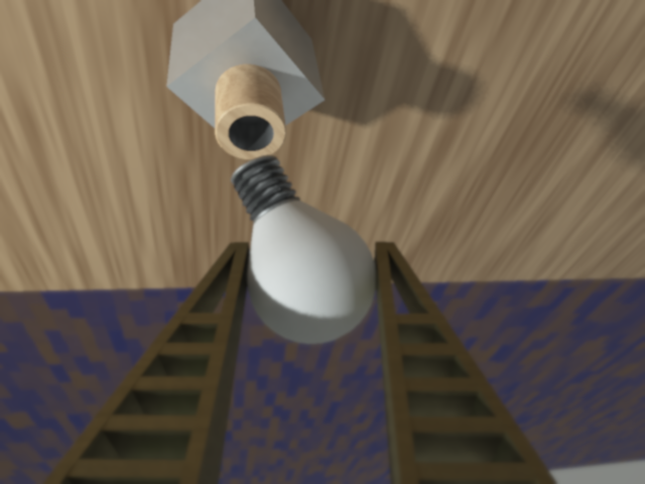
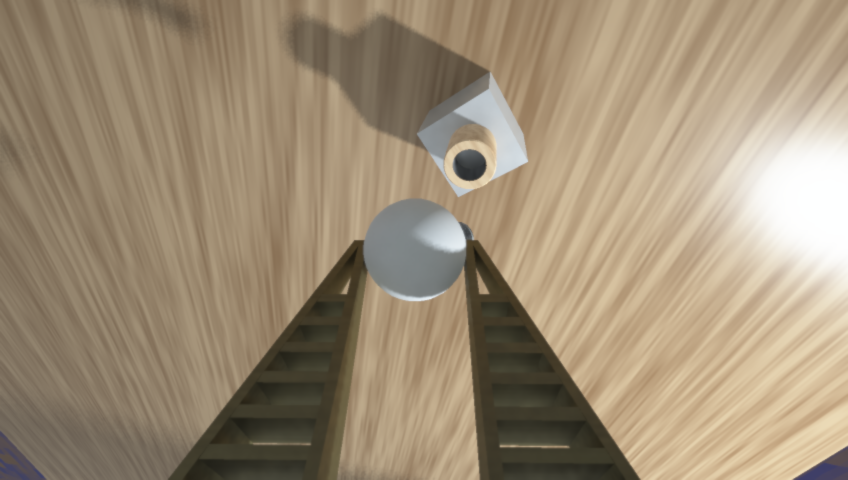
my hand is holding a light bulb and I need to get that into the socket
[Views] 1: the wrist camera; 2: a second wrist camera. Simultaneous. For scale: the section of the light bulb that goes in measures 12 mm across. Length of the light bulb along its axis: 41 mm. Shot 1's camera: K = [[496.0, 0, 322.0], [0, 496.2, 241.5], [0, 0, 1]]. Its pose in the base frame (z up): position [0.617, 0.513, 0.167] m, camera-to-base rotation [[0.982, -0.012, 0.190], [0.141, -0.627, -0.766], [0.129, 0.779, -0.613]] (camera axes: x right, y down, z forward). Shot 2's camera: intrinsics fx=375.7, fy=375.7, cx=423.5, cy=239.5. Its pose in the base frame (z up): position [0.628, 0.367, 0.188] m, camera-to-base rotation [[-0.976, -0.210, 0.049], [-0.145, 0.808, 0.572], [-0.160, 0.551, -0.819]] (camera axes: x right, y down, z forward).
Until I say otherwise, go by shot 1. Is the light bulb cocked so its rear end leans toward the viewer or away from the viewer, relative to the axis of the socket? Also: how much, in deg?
24° away

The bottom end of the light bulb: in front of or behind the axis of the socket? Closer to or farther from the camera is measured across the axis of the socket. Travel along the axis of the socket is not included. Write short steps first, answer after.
Shot 1: leading end at [253, 169], socket at [251, 133]
Shot 2: leading end at [458, 239], socket at [469, 165]
Let g be the gap along the axis, d the offset away from shot 1's camera, and s the offset to the right in shot 1
s ≈ 0.1 mm
In shot 1 it looks 7.6 mm out along the axis: 0.63 g + 0.78 d = 7.6
In shot 2 it looks 24.2 mm out along the axis: 0.39 g - 0.92 d + 0.01 s = 24.2
Solving: g = 29.3 mm, d = -13.9 mm
Answer: in front

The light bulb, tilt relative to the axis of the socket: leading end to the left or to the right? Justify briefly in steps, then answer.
Leading end at [253, 169]
30 mm back along its center line: [317, 287]
If it were straight, that would be at [260, 280]
The difference has a component of 58.7 px to the right
At about 5.03 px/mm, that's 58.7 / 5.03 = 11.7 mm
Its rear end leans asin(11.7 / 30) = 23° that way, so its leading end points to the left
Answer: left

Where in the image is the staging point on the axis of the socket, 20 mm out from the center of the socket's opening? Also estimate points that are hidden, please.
[254, 184]

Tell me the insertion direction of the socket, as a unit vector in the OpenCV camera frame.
[-0.13, -0.78, 0.61]

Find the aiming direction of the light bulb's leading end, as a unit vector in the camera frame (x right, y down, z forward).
[-0.47, -0.86, 0.18]

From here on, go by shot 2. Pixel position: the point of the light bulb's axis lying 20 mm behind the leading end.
[429, 246]

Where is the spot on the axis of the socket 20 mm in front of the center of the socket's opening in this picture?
[465, 189]

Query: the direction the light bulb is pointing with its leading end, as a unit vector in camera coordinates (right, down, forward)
[0.49, -0.10, 0.86]

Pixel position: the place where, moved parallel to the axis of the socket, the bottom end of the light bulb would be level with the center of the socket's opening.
[464, 198]

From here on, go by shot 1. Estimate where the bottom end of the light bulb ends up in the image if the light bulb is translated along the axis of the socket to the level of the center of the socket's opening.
[248, 91]
